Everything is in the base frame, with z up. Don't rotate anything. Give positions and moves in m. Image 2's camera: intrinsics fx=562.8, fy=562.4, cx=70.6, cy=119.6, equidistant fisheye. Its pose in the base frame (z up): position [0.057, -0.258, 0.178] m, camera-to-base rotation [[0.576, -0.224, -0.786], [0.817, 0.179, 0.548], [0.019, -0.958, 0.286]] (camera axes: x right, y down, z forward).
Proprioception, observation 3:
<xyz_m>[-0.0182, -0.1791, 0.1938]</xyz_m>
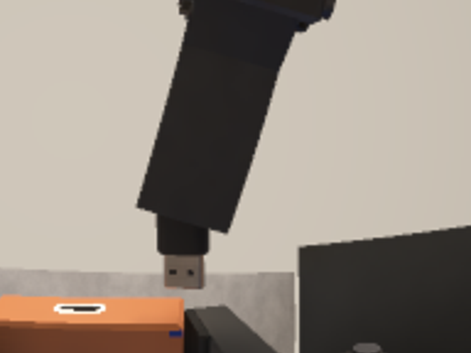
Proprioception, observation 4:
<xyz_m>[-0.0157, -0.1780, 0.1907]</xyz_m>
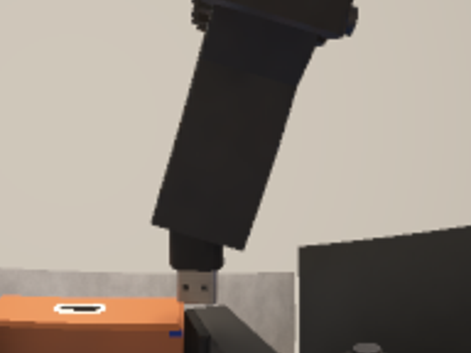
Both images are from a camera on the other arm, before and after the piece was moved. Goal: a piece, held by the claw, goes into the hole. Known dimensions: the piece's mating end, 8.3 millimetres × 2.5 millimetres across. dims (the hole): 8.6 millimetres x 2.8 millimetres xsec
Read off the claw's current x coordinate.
-0.0157
